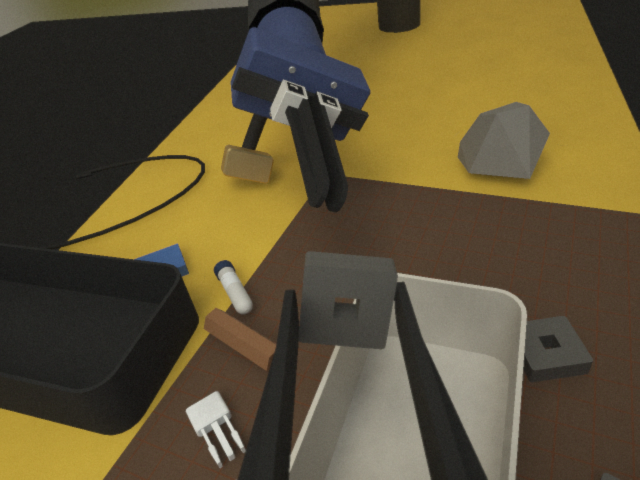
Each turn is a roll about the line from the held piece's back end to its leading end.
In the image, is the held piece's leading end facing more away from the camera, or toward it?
away
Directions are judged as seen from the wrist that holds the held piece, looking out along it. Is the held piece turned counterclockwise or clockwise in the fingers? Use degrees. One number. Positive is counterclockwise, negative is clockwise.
-10
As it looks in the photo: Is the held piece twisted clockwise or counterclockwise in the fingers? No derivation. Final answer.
clockwise
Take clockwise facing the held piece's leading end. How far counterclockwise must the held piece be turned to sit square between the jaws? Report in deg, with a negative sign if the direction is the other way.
-10
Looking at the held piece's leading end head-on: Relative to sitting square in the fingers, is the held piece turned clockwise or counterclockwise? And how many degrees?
10 deg counterclockwise
